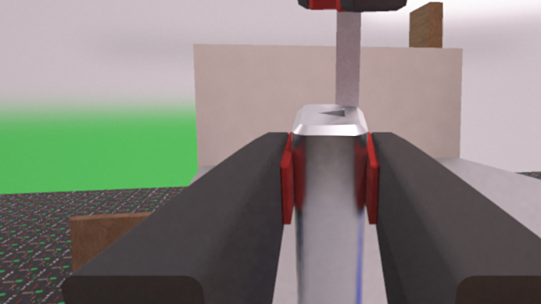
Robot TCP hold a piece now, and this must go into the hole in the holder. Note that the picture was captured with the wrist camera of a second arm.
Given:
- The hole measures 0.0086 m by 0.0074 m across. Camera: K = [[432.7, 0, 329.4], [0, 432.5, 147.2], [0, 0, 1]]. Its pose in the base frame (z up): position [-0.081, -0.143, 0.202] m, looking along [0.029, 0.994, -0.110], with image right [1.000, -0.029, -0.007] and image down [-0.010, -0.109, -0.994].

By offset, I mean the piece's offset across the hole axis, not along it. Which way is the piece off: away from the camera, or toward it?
away

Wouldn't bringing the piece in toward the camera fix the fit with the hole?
Yes

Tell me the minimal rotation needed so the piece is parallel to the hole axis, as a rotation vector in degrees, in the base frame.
[2, -1, 0]

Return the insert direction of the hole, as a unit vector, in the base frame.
[0.00, 0.22, -0.98]

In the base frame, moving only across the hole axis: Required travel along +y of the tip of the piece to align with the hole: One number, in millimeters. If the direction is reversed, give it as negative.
-8.0

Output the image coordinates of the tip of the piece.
x=350, y=104

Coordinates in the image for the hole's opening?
x=335, y=112

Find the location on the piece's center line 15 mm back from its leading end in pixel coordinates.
x=351, y=51

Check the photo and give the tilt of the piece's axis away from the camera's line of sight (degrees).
79

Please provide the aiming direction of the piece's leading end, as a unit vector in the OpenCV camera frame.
[-0.01, 0.96, 0.29]

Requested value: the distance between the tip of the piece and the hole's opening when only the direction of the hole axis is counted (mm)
0.3

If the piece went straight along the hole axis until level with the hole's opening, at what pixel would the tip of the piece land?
x=350, y=105

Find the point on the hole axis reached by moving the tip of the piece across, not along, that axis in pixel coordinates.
x=335, y=111

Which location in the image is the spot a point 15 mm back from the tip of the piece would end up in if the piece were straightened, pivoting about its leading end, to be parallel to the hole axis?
x=350, y=51

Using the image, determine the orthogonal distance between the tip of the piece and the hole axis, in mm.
9.4
